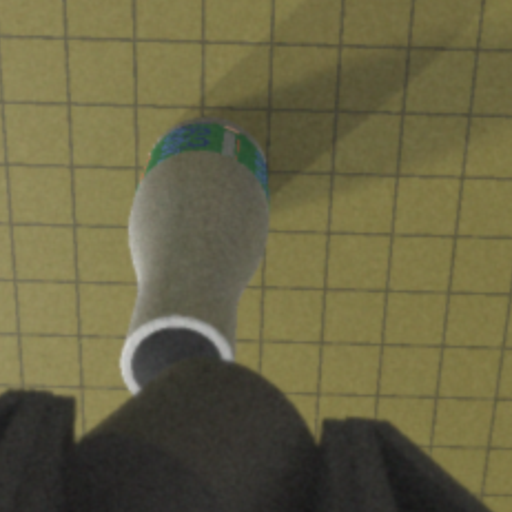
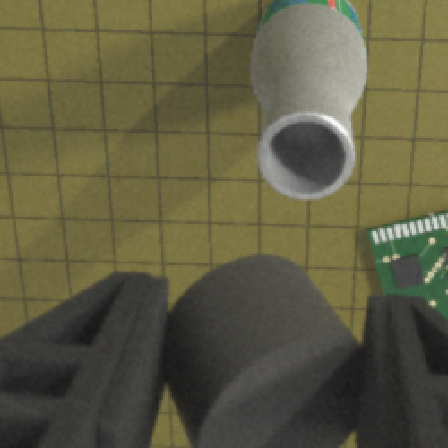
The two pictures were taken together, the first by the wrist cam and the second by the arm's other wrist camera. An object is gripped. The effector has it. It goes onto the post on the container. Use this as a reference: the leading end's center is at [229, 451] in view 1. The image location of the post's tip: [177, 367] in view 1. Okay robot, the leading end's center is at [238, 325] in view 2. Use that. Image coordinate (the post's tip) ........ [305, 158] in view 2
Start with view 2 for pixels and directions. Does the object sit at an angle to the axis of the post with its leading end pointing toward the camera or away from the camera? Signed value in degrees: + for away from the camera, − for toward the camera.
-1
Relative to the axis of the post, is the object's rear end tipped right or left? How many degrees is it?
Right, 28°
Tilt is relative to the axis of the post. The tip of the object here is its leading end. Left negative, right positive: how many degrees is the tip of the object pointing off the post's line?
-28°
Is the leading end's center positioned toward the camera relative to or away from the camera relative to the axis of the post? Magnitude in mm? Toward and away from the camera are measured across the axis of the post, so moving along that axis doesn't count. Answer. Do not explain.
Away, 9 mm
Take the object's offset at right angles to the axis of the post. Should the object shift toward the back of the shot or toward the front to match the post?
Toward the front
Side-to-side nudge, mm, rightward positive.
7 mm
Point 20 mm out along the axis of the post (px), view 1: [160, 478]
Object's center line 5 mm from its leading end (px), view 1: [202, 482]
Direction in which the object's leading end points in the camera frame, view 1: [0.47, -0.22, 0.85]
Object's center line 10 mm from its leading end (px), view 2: [274, 388]
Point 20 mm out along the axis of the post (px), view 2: [303, 232]
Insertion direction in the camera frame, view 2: [0.01, -0.33, 0.94]
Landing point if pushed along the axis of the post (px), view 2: [256, 208]
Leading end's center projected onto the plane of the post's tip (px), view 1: [236, 308]
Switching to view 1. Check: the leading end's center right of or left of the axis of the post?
Right
